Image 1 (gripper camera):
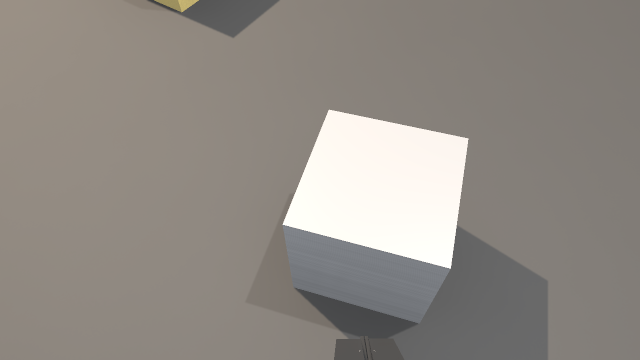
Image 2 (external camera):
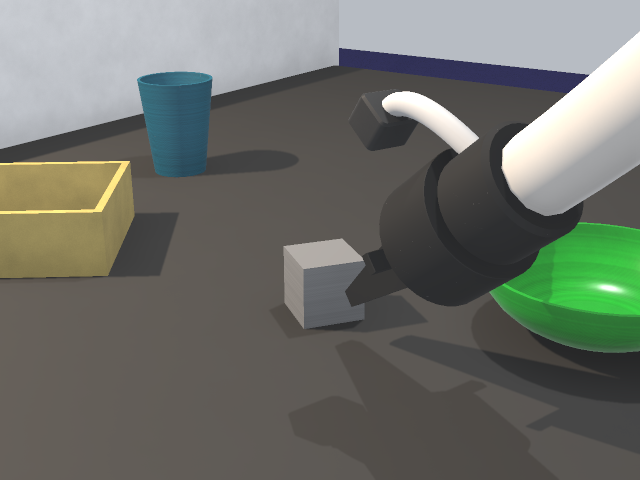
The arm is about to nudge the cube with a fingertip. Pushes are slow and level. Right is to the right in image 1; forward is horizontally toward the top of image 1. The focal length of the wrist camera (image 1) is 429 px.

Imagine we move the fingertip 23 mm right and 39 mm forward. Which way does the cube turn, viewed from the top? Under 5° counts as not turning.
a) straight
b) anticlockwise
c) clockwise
b
